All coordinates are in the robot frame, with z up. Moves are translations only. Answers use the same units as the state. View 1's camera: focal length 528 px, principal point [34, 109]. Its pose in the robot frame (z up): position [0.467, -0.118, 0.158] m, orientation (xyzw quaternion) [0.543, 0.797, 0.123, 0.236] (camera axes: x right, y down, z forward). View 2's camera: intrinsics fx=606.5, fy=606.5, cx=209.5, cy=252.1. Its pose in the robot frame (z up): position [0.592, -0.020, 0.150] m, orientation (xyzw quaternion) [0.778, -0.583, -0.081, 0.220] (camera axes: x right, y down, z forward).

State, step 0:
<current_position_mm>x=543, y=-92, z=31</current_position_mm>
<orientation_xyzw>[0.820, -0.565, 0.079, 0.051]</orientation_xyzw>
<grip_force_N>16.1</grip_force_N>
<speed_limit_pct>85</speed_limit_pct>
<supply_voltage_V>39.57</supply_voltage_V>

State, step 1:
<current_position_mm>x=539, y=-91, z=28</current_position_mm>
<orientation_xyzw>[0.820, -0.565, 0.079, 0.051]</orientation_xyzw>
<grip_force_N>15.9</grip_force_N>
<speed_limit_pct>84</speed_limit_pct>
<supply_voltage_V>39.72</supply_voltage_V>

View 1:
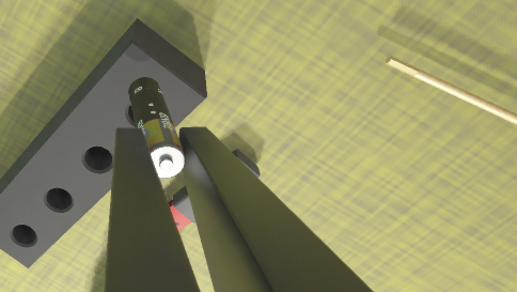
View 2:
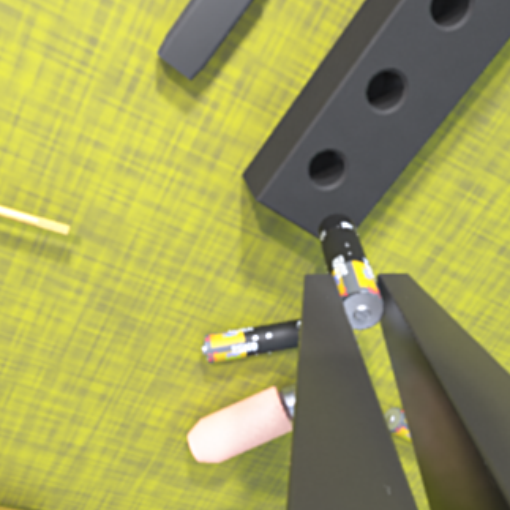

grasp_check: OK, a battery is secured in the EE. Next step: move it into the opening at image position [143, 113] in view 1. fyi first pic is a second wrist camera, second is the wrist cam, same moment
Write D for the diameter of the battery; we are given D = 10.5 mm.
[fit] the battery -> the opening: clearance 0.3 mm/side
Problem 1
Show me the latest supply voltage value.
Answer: 39.72 V
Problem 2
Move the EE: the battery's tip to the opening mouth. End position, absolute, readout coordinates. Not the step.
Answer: x=553, y=-86, z=17
